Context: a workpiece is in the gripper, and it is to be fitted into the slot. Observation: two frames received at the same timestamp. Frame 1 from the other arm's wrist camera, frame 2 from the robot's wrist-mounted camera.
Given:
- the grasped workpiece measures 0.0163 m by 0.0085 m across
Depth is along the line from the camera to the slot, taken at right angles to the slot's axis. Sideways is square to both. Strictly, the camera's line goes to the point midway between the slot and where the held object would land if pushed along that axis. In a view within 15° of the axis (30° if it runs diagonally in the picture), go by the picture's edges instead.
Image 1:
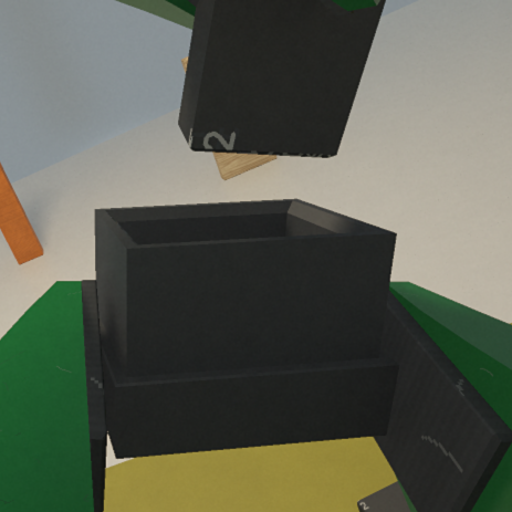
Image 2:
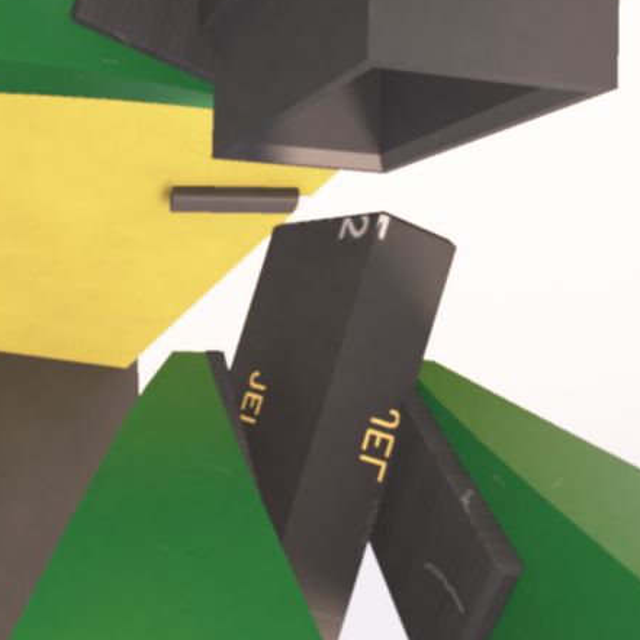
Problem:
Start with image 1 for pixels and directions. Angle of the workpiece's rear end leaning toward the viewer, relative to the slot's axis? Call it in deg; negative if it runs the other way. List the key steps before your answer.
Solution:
If it were straight, the workpiece would be seen about 85° from end-on
It's seen about 73° from end-on
Its rear end leans 85 - 73 = 12° toward the viewer, so its tip points away from the viewer
Answer: 12

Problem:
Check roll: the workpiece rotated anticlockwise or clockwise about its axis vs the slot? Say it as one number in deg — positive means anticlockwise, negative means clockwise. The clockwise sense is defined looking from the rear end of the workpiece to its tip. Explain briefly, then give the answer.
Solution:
Across its tip, its midline runs from [187, 140] to [315, 146]
Matched to the slot, that would run from [189, 142] to [312, 144]
So it's rolled about 7° clockwise
Answer: -7

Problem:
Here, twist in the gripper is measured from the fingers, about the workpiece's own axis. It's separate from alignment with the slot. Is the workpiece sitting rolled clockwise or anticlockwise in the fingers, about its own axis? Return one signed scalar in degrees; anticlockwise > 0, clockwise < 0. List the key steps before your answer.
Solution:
Across its tip, its midline runs from [187, 140] to [315, 146]
Square in the fingers, that would run from [195, 147] to [304, 139]
So it's rolled about 20° clockwise
Answer: -20

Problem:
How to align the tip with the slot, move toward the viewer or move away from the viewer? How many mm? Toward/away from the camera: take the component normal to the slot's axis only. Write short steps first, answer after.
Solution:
Image 1: tip at [251, 143], slot at [225, 219]
Image 2: tip at [358, 230], slot at [378, 130]
Let g be the gap along the axis, d the offset away from image 1's camera, and s the offset to the right in image 1
s ≈ 2.4 mm
In image 1 it looks 9.0 mm out along the axis: 0.98 g + 0.21 d = 9.0
In image 2 it looks -1.5 mm across the axis (right is positive): 0.55 d - 0.83 s = -1.5
Solving: g = 9.0 mm, d = 0.9 mm
Answer: 0.9 mm toward

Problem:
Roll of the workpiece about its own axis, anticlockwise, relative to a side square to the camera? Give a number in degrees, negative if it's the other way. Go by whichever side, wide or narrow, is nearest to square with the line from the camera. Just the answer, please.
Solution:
19

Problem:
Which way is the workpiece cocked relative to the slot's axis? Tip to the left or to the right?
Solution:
left

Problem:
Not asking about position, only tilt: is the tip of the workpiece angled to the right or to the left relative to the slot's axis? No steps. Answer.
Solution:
left
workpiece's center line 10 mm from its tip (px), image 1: [272, 54]
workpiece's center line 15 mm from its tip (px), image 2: [313, 377]
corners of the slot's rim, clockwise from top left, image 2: [243, 155], [378, 75], [560, 97], [378, 167]
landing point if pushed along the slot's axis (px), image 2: [361, 137]
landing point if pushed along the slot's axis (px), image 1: [246, 218]
